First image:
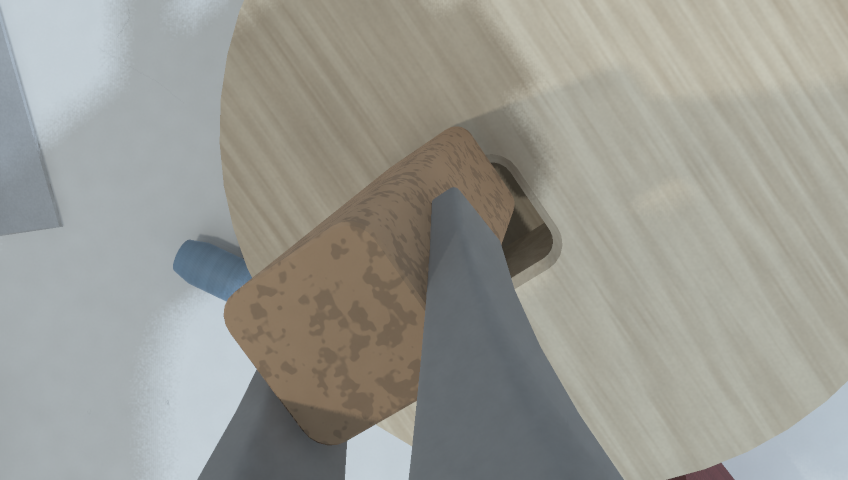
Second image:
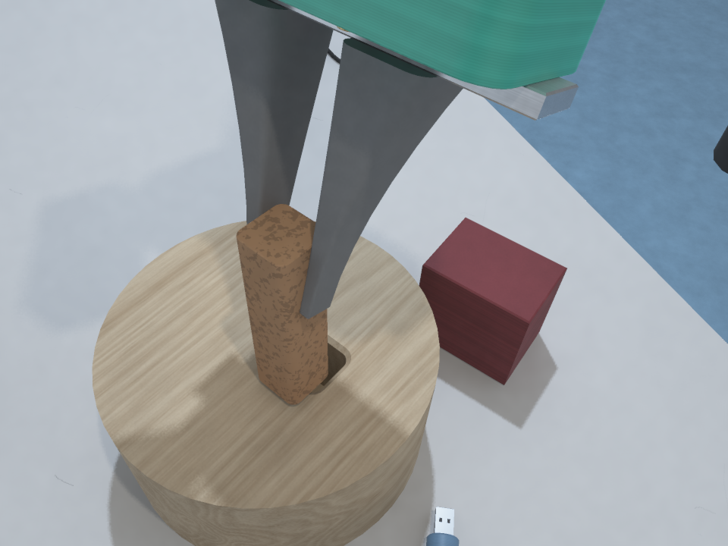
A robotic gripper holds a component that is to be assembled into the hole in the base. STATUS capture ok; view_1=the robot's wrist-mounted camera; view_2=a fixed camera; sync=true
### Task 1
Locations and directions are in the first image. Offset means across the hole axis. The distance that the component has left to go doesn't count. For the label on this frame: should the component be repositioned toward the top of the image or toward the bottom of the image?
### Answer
Bottom
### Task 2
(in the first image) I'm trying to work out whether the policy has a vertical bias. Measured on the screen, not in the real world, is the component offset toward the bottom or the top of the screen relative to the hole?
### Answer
Top
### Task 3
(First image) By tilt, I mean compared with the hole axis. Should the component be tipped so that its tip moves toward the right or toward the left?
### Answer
Its tip should move toward the right.
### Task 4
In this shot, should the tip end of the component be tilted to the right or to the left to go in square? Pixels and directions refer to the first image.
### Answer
It should be tilted to the right.
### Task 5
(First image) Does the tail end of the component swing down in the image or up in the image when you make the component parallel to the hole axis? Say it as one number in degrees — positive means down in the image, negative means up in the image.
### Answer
0
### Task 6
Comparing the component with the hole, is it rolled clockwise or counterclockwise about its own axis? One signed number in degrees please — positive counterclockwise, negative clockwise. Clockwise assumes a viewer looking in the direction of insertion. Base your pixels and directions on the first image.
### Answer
-1
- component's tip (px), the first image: (447, 193)
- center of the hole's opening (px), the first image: (482, 233)
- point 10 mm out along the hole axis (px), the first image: (474, 245)
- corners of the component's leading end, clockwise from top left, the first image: (375, 177), (461, 118), (521, 208), (434, 263)
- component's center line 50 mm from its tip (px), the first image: (393, 264)
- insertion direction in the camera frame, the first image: [0.21, -0.25, 0.94]
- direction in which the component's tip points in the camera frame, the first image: [0.17, -0.26, 0.95]
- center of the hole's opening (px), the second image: (311, 359)
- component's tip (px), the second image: (293, 375)
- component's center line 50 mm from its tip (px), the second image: (286, 293)
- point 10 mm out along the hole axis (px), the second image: (310, 345)
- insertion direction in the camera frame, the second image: [-0.04, 0.65, 0.76]
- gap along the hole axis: 1.9 mm
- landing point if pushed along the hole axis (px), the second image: (293, 377)
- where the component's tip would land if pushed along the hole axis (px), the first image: (449, 191)
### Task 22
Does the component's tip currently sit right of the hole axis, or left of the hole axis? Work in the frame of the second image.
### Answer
left
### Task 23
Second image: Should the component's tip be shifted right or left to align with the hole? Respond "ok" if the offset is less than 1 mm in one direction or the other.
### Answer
right
